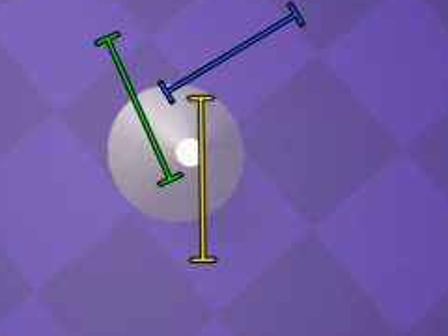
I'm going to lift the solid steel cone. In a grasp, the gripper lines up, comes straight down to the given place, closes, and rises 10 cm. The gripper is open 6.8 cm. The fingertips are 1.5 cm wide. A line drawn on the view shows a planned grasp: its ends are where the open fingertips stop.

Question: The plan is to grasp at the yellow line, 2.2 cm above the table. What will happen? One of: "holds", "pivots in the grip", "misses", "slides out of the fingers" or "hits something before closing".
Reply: slides out of the fingers
